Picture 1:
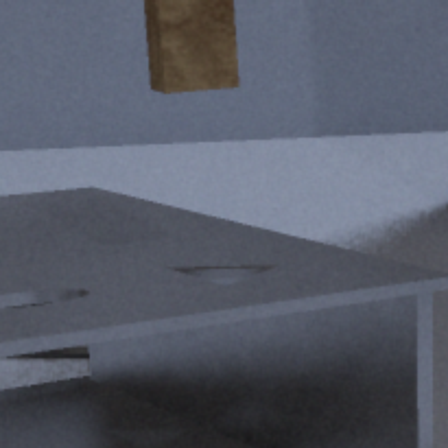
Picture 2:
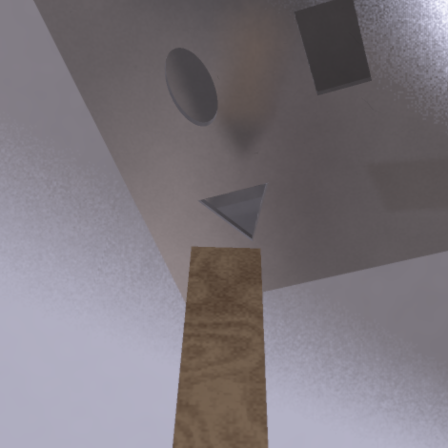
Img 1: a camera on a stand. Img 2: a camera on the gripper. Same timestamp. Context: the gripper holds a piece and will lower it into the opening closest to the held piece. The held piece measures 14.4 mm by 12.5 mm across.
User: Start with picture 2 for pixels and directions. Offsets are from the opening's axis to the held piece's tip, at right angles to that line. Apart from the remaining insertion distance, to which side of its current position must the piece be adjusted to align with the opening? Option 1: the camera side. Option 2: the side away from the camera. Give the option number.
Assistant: 2
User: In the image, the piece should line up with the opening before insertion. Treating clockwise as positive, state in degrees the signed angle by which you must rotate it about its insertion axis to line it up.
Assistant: -20°
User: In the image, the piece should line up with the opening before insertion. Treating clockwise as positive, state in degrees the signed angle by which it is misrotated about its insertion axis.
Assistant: +20°
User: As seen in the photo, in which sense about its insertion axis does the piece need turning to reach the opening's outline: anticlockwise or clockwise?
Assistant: anticlockwise
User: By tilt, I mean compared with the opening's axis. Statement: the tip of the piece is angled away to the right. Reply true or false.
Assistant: false
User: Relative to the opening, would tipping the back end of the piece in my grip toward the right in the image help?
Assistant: No
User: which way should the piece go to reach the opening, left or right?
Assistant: right
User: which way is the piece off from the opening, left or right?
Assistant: left
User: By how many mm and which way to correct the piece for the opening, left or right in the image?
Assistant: 2.0 mm right
